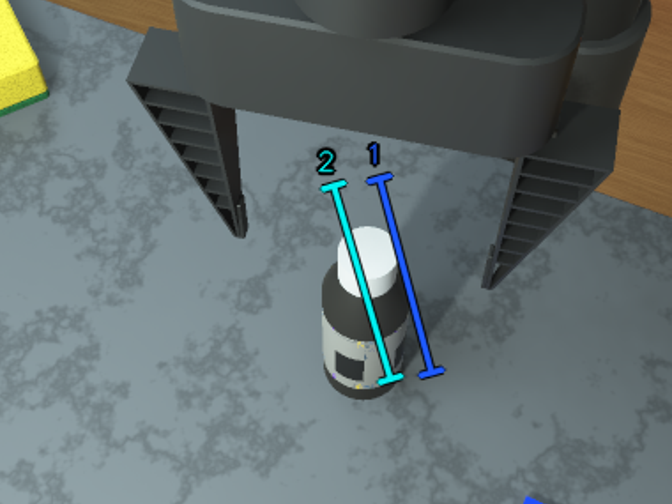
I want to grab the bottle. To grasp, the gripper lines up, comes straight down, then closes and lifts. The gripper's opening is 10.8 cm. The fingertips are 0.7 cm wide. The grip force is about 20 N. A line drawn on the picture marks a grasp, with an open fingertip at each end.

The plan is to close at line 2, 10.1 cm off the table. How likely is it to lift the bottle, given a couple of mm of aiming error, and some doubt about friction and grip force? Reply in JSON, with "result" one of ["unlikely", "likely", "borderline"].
{"result": "likely"}
